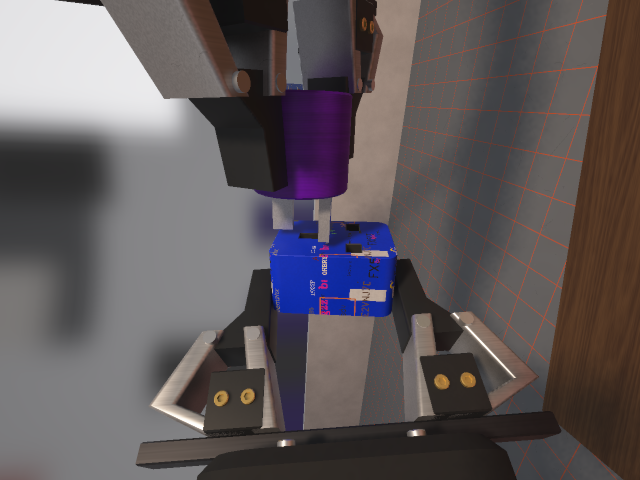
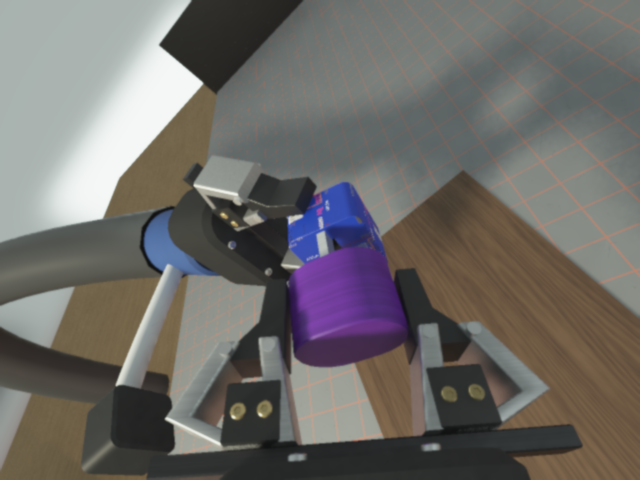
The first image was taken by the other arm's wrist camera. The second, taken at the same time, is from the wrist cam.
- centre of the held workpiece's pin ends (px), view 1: (301, 229)
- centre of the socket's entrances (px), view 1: (329, 236)
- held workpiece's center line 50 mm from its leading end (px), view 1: (302, 95)
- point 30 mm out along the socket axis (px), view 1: (330, 161)
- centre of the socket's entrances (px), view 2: (339, 254)
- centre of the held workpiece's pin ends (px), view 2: (331, 244)
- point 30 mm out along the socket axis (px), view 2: (348, 306)
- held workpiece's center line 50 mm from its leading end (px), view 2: (351, 345)
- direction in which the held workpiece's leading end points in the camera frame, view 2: [-0.12, -0.75, 0.65]
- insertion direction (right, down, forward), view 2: [-0.09, -0.75, 0.66]
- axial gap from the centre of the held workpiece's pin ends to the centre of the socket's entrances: 2.4 mm
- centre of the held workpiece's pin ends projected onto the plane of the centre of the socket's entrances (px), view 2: (331, 241)
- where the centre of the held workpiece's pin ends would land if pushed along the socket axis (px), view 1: (302, 234)
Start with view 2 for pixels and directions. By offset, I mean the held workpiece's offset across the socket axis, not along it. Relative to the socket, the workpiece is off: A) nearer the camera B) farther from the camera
A
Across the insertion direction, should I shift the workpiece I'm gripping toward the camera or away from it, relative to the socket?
I should shift it away from the camera.
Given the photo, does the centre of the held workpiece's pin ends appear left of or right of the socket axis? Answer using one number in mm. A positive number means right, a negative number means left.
-3.2
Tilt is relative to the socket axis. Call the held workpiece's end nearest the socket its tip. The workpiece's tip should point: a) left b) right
b
